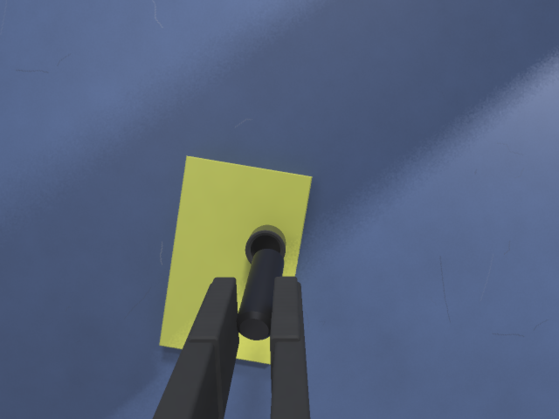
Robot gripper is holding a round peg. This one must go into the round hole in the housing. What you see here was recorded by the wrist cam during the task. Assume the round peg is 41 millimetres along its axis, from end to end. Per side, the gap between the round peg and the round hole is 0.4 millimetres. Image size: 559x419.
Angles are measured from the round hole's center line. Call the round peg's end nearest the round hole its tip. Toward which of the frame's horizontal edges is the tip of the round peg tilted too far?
Toward the top edge
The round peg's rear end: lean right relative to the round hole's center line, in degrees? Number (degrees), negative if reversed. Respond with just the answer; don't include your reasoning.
-5
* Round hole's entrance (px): x=265, y=250
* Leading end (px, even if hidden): x=268, y=259
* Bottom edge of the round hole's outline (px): x=265, y=265
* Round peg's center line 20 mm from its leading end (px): x=262, y=290
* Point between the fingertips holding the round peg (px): x=256, y=310
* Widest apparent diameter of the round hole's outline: 30 px
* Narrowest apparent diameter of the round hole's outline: 29 px
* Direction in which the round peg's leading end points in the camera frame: [0.10, -0.48, 0.87]
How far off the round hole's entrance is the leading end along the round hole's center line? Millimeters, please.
Can't tell exactly when looking along the axis: about 2 to 24 mm. A side view would settle it.
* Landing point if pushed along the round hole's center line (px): x=271, y=250
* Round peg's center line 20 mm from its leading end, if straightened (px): x=266, y=270
